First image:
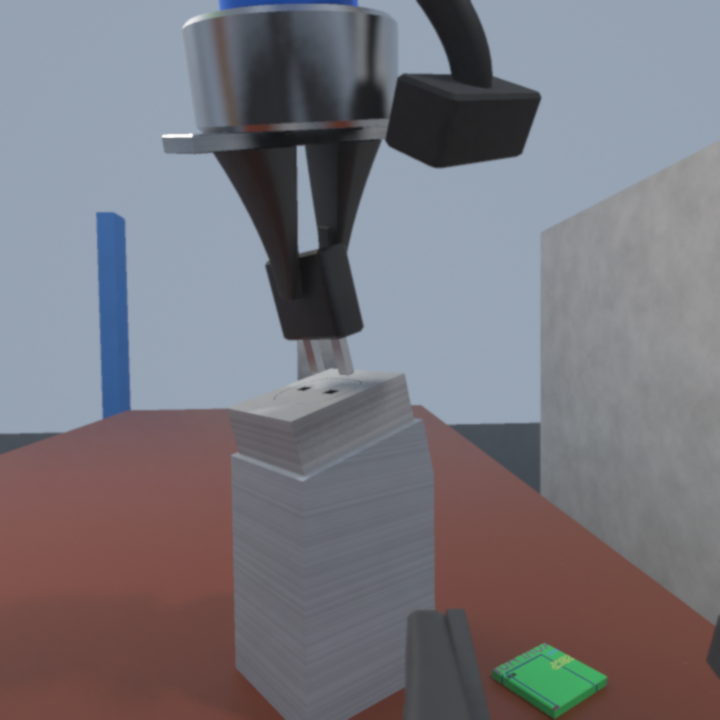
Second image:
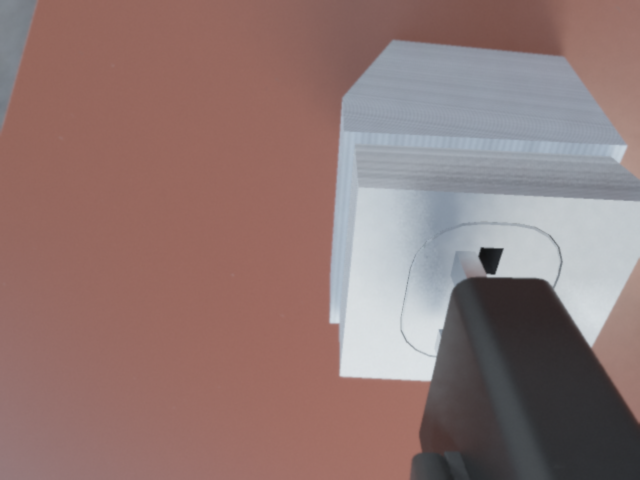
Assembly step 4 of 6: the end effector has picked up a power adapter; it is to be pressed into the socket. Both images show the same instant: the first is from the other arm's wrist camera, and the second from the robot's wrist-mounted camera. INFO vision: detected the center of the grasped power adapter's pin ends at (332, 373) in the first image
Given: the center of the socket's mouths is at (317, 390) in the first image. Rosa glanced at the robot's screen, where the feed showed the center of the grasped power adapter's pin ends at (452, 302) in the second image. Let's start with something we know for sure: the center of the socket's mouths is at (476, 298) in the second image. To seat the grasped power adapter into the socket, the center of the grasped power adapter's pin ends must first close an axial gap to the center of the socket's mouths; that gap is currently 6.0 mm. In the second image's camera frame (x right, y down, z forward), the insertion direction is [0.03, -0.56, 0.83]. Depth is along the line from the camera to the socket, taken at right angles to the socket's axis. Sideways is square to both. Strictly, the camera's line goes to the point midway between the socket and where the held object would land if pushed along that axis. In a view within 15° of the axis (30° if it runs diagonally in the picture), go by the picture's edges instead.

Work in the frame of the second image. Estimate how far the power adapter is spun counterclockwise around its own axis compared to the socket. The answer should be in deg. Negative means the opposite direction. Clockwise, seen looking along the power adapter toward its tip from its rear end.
1
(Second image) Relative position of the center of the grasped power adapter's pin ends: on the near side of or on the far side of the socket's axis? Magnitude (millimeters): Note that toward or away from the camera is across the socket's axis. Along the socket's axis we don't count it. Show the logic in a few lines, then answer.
The second image: tip at (452, 302), socket at (476, 298)
The first image: tip at (332, 373), socket at (317, 390)
Let g be the gap along the axis, d the offset away from the second image's camera, and s the offset to the right in the second image
s ≈ -5.3 mm
In the second image it looks -0.9 mm out along the axis: 0.69 g + 0.72 d + 0.02 s = -0.9
In the first image it looks 6.1 mm out along the axis: 0.97 g + 0.12 d - 0.2 s = 6.1
Solving: g = 6.0 mm, d = -6.9 mm
Answer: Near side, 6.9 mm
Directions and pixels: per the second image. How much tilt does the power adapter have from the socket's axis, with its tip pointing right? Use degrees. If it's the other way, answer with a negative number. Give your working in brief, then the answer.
Tip at (452, 302)
30 mm back along its center line: (493, 422)
If it were straight, that would be at (490, 422)
The difference has a component of 3.1 px right
At about 6.18 px/mm, that's 3.1 / 6.18 = 0.5 mm
Its rear end leans asin(0.5 / 30) = 1° that way, so its tip points left
Answer: -1
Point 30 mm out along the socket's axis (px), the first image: (302, 327)
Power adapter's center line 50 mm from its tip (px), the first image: (305, 266)
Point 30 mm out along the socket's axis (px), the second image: (518, 407)
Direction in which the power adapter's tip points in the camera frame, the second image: [0.01, -0.56, 0.83]
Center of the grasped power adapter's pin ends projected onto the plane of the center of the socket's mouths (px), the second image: (447, 284)
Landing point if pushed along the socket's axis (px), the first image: (334, 385)
